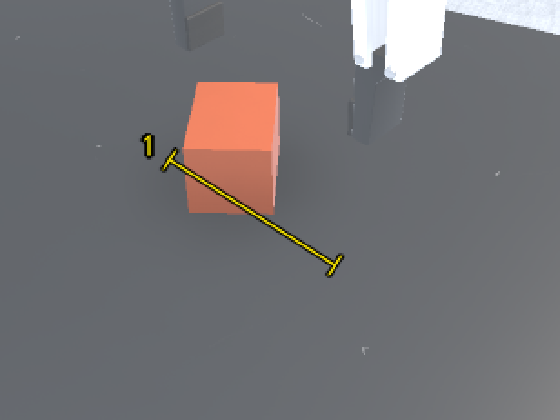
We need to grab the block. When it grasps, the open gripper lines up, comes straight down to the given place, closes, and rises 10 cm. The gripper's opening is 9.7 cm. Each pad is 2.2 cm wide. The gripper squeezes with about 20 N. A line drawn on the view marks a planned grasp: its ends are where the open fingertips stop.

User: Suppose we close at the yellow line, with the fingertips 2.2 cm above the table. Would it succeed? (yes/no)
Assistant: no
